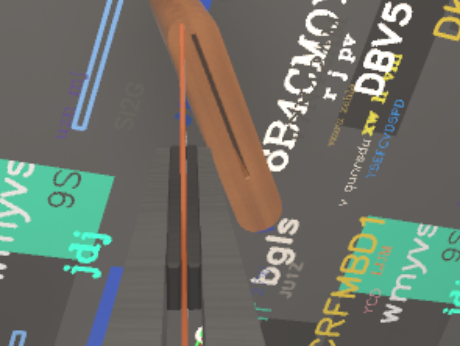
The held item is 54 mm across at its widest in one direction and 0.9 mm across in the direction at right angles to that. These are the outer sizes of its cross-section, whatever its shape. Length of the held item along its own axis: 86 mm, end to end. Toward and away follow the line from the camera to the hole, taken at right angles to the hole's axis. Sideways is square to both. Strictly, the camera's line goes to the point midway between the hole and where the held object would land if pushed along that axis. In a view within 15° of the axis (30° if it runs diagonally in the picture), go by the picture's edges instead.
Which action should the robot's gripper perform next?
Swing the held item's rear end 29° farther from the camera, pivoting on its tip. Roll it 22° counterclockwise, as seen from its rear end. Shift the held item 15.6 mm right. Then guide it straight in.
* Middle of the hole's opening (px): (221, 109)
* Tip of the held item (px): (184, 152)
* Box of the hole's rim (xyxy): [192, 37, 248, 176]
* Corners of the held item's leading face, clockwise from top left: (182, 64), (185, 64), (187, 245), (184, 245)
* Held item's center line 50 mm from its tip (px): (184, 167)
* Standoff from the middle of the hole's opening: 12.3 mm
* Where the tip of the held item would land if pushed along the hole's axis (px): (177, 131)
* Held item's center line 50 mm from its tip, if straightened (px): (227, 270)
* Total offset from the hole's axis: 15.6 mm
